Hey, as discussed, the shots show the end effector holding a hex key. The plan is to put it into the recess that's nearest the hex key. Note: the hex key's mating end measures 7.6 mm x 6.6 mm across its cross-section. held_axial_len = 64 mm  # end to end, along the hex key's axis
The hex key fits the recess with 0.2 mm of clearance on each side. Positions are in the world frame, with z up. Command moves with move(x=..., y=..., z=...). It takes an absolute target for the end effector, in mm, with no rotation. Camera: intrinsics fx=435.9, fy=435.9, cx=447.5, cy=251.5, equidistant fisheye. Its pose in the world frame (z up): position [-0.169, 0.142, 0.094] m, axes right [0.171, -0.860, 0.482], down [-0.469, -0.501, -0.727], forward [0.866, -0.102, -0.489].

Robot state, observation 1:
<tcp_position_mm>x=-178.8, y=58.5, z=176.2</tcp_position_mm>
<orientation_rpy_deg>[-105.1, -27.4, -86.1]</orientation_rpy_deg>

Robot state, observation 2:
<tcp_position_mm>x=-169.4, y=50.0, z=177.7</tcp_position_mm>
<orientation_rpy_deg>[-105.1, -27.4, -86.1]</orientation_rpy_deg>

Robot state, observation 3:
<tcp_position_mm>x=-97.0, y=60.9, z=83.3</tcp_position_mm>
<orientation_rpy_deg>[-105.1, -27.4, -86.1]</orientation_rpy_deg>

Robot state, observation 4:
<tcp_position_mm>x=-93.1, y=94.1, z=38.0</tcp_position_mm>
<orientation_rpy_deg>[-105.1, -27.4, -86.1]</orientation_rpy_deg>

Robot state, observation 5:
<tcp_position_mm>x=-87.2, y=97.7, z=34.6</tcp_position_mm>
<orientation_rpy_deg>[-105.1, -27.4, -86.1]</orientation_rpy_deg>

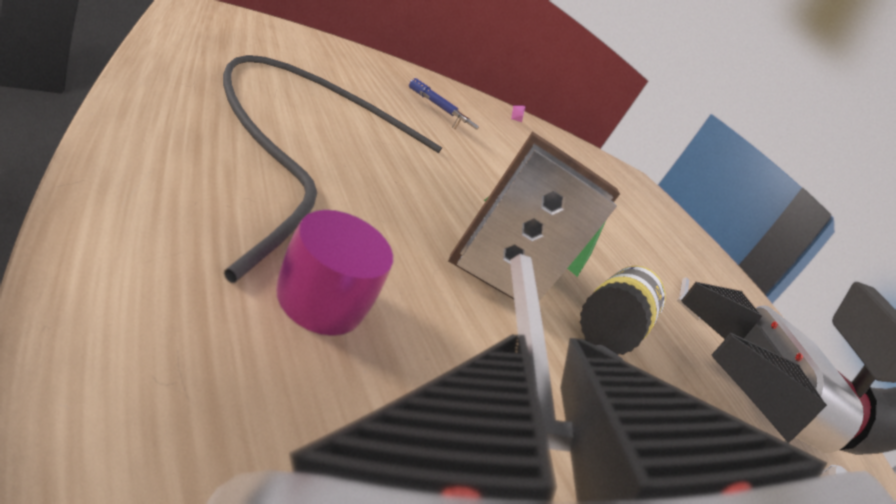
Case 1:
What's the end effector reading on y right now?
97.7
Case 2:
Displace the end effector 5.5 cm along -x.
move(x=-142.2, y=97.7, z=34.6)
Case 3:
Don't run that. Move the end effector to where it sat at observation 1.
move(x=-178.8, y=58.5, z=176.2)
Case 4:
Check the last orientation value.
[-105.1, -27.4, -86.1]
